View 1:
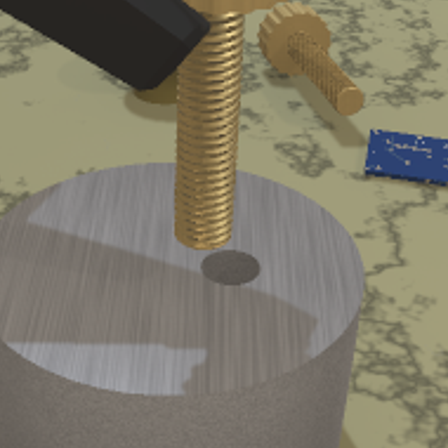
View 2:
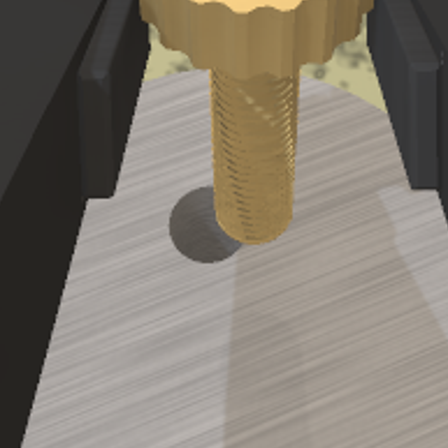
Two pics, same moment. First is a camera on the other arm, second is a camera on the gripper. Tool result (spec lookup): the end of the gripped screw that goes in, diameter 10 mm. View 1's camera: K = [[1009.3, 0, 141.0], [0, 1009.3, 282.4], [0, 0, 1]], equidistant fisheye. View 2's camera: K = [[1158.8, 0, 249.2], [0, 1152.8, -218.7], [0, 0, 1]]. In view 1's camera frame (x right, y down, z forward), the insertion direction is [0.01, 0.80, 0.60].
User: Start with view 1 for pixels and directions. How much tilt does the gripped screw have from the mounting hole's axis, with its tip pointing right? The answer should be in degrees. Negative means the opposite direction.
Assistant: -1
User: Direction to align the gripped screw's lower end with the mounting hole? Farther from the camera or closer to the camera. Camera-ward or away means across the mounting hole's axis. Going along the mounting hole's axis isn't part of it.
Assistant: Farther
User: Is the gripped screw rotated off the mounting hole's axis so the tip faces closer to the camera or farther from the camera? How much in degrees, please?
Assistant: Farther, 2 degrees
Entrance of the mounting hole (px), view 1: [230, 267]
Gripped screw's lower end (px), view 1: [202, 234]
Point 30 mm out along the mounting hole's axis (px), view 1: [237, 117]
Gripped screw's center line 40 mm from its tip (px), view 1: [212, 14]
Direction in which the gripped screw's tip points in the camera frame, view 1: [0.00, 0.78, 0.62]
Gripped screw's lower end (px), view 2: [253, 209]
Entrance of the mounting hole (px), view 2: [209, 223]
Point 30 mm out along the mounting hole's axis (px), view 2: [198, 99]
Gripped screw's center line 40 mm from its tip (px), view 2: [255, 9]
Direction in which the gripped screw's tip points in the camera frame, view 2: [0.00, 0.75, 0.66]
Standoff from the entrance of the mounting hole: 10.0 mm
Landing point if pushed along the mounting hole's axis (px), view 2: [254, 246]
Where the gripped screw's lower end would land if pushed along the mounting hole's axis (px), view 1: [201, 281]
